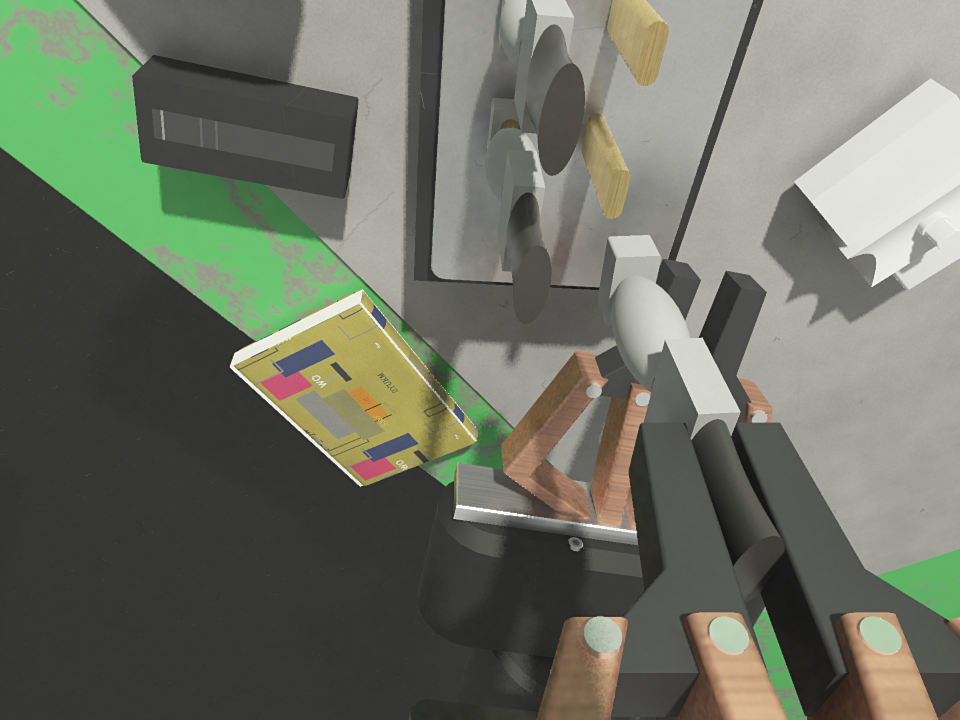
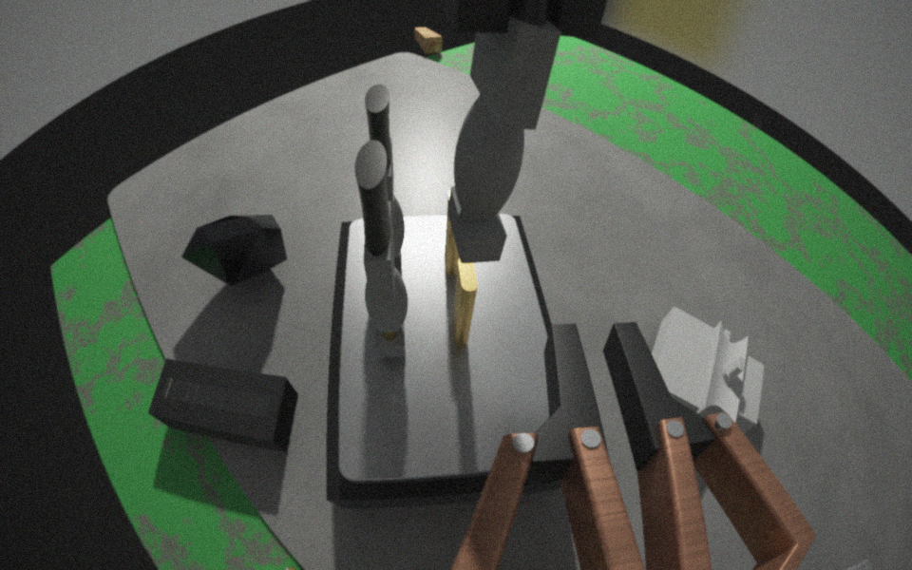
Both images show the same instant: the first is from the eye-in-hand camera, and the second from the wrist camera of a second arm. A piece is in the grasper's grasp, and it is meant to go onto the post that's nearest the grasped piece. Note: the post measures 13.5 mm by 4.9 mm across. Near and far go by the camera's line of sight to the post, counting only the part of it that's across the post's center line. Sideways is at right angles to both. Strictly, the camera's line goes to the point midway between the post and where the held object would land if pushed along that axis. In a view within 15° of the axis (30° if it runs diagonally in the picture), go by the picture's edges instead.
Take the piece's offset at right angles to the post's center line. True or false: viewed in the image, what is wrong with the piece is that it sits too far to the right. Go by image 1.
False

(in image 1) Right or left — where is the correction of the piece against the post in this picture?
Right

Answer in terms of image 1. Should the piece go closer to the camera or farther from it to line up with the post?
Closer

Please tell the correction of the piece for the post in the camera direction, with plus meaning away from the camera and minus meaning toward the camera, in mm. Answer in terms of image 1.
-5 mm

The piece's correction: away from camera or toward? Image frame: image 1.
Toward the camera.

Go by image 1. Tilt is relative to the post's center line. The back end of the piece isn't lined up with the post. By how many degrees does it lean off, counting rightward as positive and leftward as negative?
+2°

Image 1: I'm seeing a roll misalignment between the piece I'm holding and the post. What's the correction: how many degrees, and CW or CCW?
5° CW

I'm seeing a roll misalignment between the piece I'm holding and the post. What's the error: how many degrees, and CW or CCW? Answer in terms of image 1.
5° CCW

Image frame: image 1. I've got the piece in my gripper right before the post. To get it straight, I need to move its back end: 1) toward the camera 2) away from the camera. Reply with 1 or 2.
1
